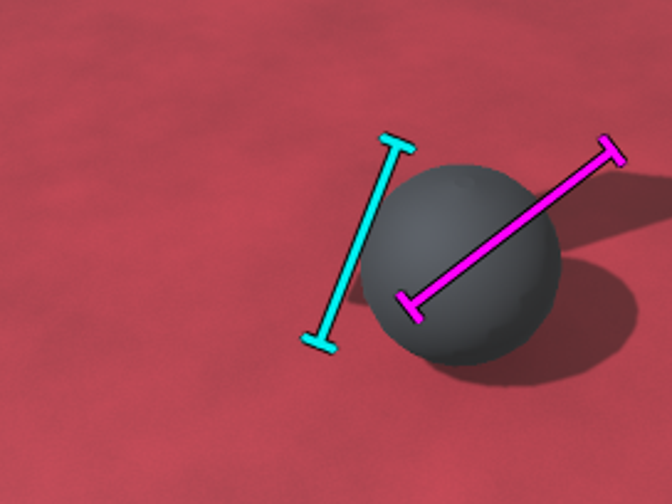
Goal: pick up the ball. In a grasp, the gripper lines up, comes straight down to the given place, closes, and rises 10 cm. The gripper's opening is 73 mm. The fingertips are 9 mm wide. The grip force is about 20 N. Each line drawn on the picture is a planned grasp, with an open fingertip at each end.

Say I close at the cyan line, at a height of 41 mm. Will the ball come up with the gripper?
No
